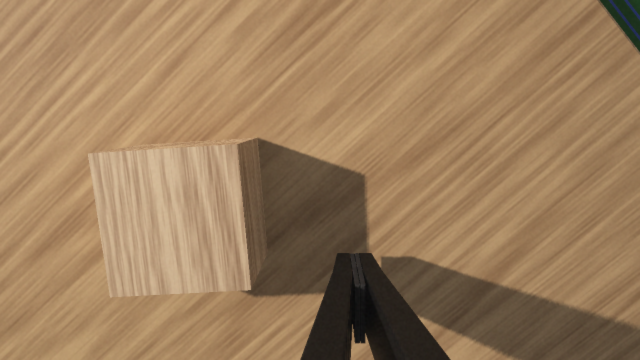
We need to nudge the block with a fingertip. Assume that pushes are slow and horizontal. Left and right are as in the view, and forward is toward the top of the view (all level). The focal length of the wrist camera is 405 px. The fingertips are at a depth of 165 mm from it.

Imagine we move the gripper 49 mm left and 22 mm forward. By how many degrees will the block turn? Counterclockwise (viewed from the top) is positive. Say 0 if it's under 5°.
0
